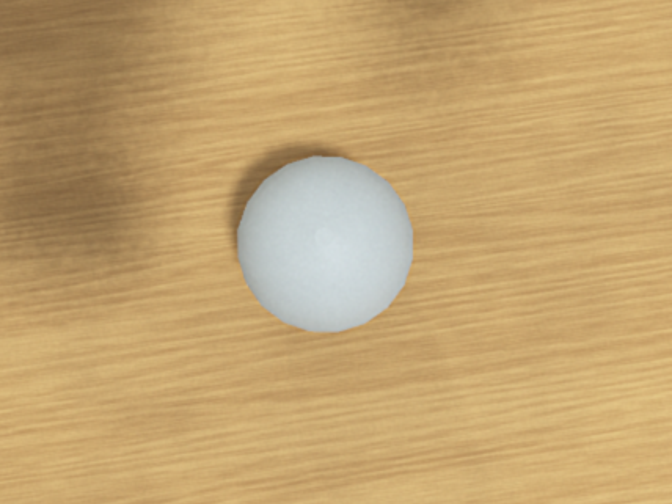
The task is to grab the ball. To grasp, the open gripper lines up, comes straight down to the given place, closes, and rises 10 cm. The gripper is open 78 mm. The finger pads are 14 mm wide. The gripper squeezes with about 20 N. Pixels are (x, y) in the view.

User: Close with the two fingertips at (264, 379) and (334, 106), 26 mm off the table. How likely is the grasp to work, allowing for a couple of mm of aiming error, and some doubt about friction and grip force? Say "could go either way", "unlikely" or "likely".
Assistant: likely
